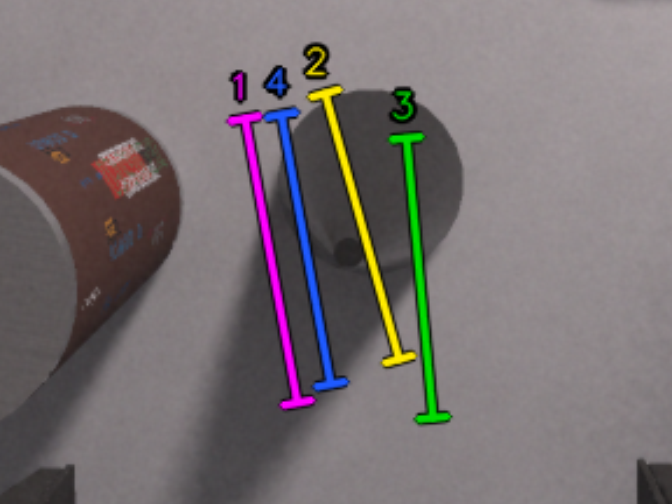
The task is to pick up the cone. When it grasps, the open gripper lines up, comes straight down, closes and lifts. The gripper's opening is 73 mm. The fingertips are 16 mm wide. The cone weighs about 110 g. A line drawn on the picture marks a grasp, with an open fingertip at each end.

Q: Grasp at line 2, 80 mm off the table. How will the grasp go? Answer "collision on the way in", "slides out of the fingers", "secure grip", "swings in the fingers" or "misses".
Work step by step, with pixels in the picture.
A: Open fingertips: (325, 93) and (399, 359)
Way in: clear.
The fingers overlap it by 27 mm from their tips.
Width at the pads: 20 mm
Once gripped, the pads press on it about 15° from head-on.
Weight: about 110 g
Center of mass: (365, 197), 1 mm horizontally from the middle of where it's gripped
The pads can hold that.
Answer: secure grip
